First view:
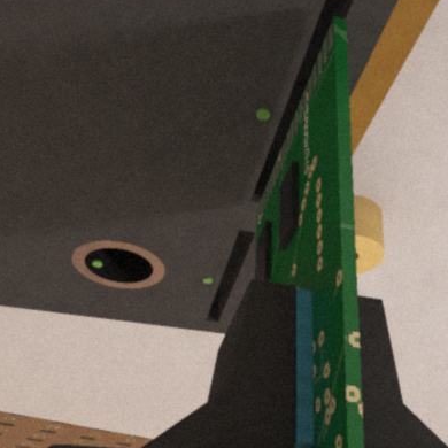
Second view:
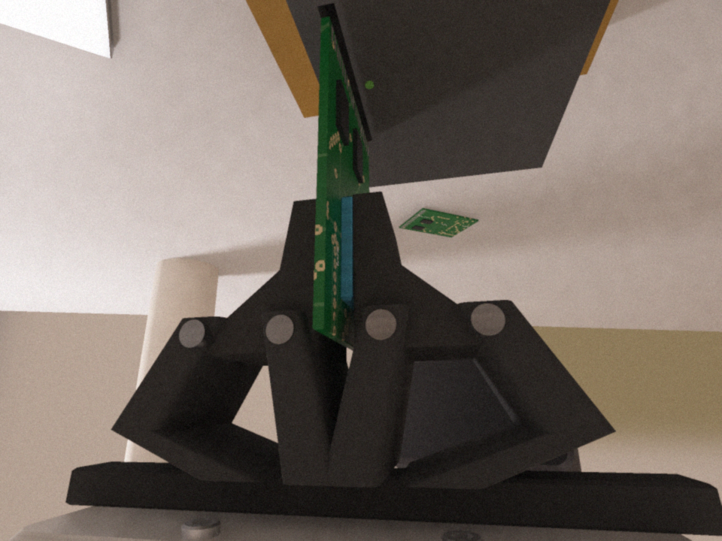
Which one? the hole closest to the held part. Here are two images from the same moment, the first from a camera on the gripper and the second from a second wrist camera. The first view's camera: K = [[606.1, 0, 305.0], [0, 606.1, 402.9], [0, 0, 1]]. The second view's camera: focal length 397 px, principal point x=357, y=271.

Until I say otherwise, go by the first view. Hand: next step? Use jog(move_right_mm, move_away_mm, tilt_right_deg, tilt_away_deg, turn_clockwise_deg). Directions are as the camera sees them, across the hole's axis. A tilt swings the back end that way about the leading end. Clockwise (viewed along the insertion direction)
jog(-0.1, -0.3, 0, 0, 0)
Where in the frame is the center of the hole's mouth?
x=291, y=119
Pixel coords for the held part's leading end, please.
x=292, y=132
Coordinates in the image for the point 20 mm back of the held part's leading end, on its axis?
x=293, y=248
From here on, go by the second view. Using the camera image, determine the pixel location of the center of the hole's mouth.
x=350, y=87
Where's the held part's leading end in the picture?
x=349, y=94
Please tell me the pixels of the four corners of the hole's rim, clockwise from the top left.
x=317, y=6, x=334, y=2, x=372, y=140, x=361, y=142
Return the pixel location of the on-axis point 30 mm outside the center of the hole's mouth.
x=351, y=204
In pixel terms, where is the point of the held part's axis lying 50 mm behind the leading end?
x=350, y=309
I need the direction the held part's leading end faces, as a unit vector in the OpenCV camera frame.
[-0.01, -0.95, 0.32]
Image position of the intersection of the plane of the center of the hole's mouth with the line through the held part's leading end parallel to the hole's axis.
x=349, y=86
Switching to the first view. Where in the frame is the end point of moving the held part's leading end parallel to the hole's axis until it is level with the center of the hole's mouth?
x=292, y=121
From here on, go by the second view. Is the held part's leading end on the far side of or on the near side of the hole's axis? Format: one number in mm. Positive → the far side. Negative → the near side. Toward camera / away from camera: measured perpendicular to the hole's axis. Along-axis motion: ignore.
0
